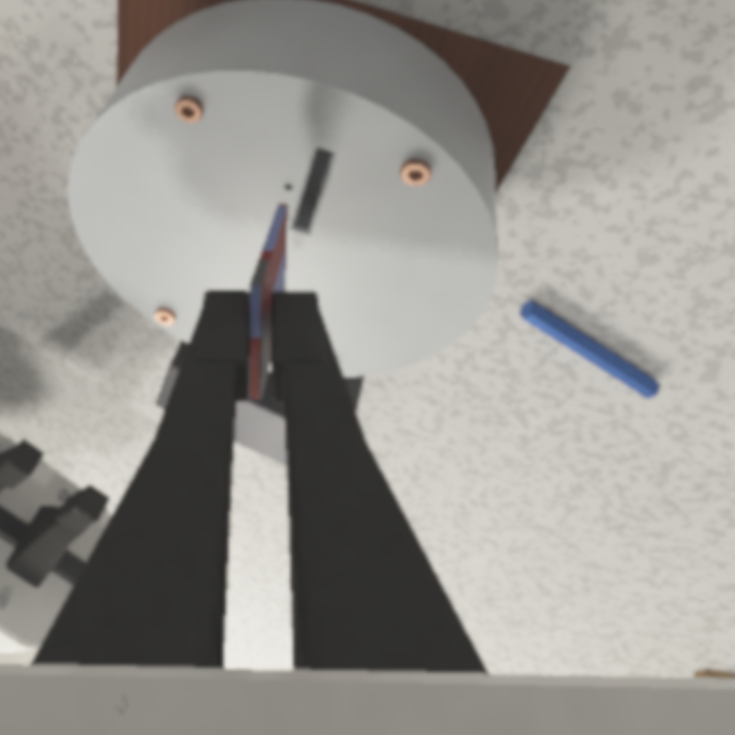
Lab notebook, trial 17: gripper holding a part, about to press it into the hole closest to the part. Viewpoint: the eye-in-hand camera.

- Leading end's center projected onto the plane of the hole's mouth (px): (294, 207)
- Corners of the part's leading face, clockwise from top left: (278, 202), (288, 203), (285, 301), (276, 300)
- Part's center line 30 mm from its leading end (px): (257, 337)
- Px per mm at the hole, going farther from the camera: 3.2
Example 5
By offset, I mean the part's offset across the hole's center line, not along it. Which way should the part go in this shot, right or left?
It should go right.
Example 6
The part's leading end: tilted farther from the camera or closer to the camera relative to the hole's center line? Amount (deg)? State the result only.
Farther, 19 deg
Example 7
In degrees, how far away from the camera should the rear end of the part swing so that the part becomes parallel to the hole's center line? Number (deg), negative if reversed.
19
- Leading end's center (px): (282, 253)
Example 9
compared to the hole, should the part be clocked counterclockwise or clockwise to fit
clockwise
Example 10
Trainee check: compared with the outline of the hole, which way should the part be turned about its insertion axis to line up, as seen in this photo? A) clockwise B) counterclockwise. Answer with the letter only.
A
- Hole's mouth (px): (312, 193)
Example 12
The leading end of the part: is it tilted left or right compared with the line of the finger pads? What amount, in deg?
Right, 10 deg
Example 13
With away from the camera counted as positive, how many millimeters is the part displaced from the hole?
5.7 mm
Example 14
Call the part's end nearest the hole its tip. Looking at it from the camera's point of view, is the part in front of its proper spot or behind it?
behind
